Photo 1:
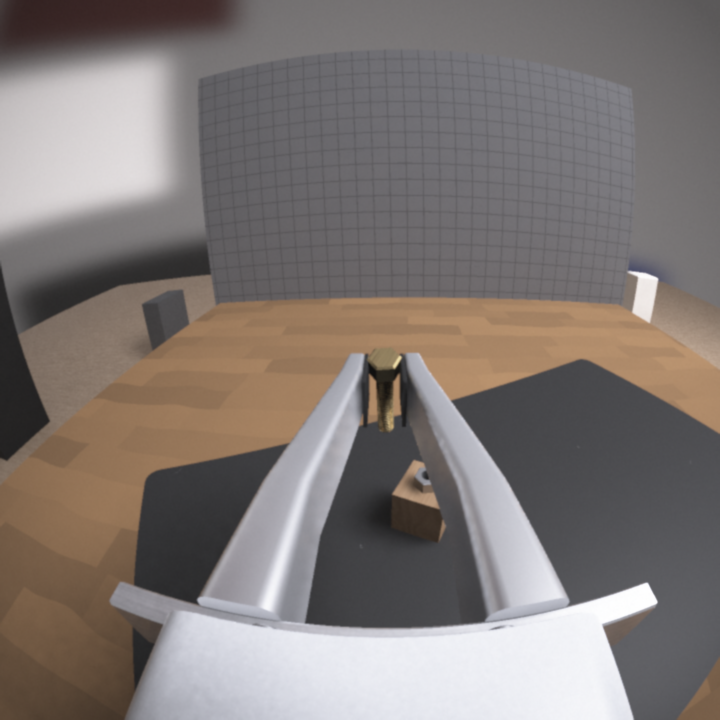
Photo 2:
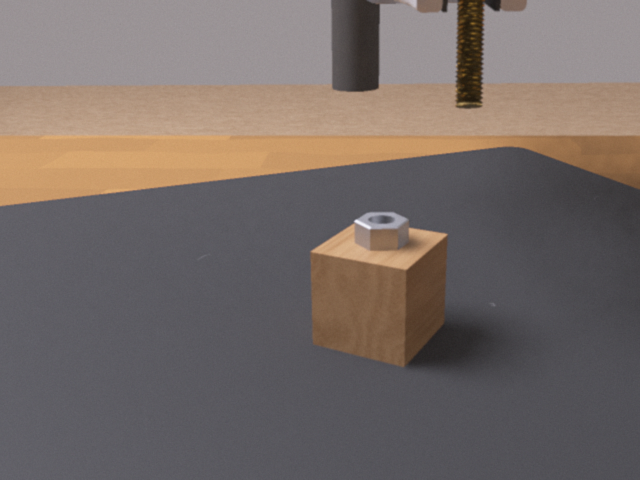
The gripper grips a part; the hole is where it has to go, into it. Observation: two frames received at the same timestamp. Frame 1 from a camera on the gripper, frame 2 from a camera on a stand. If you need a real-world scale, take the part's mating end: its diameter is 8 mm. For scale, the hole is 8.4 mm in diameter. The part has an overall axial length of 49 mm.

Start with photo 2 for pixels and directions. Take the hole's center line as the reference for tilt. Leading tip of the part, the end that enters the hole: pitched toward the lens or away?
Toward the lens
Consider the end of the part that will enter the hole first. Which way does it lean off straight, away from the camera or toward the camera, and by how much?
Toward the camera, 19°
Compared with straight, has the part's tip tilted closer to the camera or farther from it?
Closer to the camera.
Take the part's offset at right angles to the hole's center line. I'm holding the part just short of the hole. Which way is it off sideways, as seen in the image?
Right.
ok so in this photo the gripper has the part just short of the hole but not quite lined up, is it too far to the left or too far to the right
too far to the right
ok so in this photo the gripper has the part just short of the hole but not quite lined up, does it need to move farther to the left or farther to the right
farther to the left
